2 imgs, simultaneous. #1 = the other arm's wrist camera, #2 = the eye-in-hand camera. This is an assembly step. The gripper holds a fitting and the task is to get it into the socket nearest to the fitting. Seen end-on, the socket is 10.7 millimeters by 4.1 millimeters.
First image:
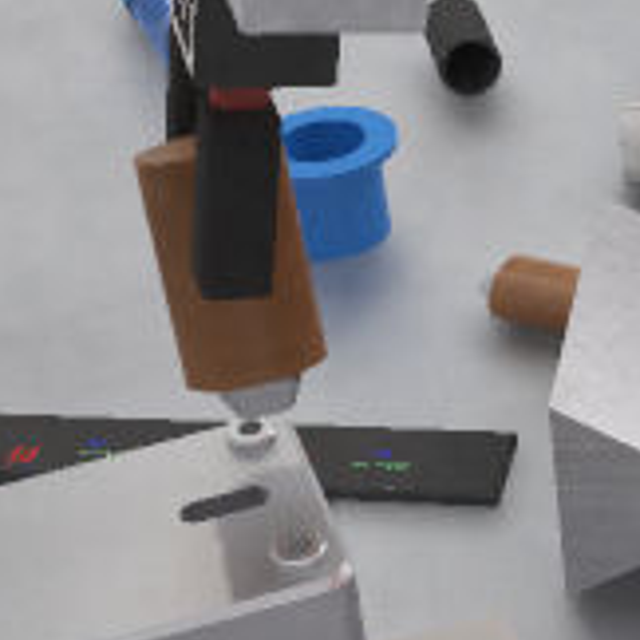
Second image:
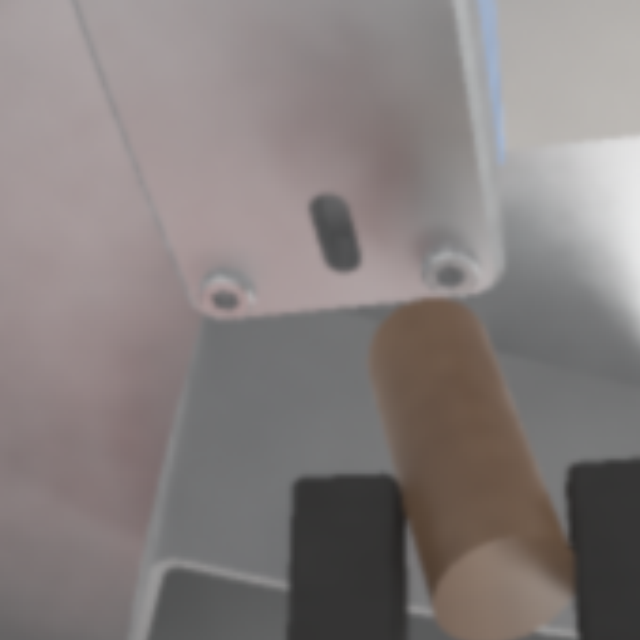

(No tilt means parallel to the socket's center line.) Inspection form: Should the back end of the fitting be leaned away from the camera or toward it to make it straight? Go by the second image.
The back end should be leaned 3.3° away from the camera.
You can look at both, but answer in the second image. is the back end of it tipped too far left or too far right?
right
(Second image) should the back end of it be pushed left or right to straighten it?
left
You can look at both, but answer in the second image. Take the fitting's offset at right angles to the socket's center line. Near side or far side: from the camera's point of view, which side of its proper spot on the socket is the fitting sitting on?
Far side
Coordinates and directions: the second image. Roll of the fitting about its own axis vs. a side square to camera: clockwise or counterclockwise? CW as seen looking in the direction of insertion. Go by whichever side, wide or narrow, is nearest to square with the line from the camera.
Clockwise
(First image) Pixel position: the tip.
(266, 412)
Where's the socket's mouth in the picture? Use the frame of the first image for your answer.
(224, 504)
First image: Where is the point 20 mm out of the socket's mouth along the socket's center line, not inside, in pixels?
(193, 360)
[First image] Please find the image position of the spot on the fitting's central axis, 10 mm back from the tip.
(248, 333)
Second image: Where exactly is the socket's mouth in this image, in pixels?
(336, 234)
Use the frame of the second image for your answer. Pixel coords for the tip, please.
(417, 321)
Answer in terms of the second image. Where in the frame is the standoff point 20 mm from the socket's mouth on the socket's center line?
(318, 383)
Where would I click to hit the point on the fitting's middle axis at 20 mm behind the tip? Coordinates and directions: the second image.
(466, 473)
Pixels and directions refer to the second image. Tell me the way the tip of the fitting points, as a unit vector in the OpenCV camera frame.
[-0.30, -0.63, 0.72]
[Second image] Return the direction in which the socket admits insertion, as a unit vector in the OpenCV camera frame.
[-0.07, -0.67, 0.74]
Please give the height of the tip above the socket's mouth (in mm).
5.9
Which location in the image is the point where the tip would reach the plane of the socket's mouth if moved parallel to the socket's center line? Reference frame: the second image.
(418, 281)
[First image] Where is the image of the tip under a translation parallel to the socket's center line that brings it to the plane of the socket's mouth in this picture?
(274, 452)
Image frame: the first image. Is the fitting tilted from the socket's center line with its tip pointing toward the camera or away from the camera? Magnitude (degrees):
13.6 degrees toward
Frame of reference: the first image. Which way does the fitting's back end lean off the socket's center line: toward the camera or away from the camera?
Away
